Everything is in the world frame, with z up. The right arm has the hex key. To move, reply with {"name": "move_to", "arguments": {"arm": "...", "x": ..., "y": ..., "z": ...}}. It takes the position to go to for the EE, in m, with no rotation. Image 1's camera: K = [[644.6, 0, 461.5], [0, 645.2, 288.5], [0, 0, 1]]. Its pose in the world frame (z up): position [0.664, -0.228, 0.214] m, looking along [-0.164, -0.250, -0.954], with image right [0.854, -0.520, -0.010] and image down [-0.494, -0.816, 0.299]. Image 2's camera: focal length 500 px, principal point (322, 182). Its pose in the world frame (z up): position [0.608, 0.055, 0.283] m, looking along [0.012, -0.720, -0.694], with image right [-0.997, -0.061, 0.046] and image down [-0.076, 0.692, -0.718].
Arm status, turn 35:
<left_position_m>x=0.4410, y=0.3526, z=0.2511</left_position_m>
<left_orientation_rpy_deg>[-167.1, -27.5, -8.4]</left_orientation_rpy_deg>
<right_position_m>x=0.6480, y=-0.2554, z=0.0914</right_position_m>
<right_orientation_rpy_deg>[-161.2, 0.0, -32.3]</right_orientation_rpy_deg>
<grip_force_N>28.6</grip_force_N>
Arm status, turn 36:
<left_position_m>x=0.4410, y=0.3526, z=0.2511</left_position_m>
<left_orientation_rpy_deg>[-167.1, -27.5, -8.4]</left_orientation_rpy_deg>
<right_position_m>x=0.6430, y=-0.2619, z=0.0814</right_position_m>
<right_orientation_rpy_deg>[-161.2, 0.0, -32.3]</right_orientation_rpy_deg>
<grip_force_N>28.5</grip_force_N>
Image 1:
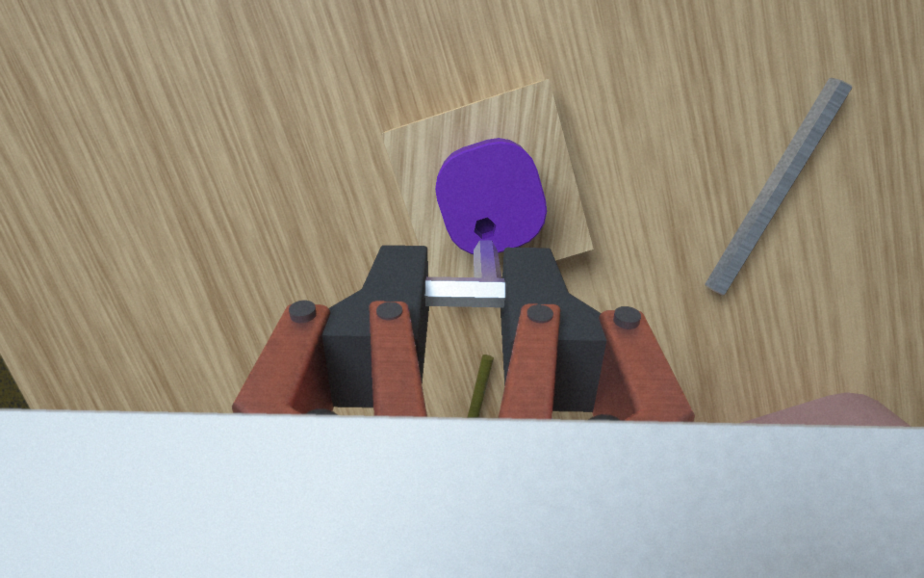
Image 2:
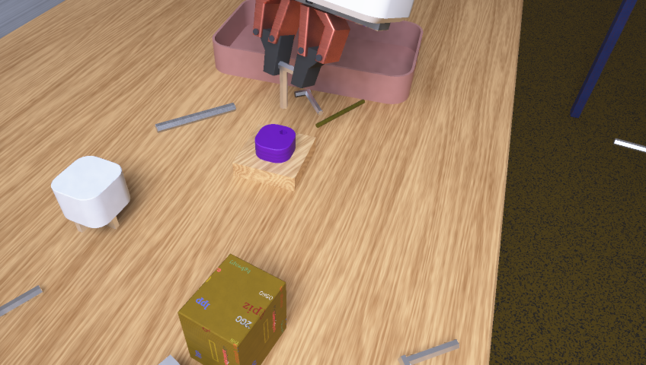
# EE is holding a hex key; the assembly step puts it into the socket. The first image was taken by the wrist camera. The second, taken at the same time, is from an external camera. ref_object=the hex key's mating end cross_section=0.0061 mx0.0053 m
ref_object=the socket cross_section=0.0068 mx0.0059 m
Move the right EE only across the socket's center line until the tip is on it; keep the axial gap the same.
{"name": "move_to", "arguments": {"arm": "right", "x": 0.6436, "y": -0.2618, "z": 0.0814}}
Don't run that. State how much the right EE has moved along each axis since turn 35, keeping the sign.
x=-0.0050, y=-0.0065, z=-0.0100
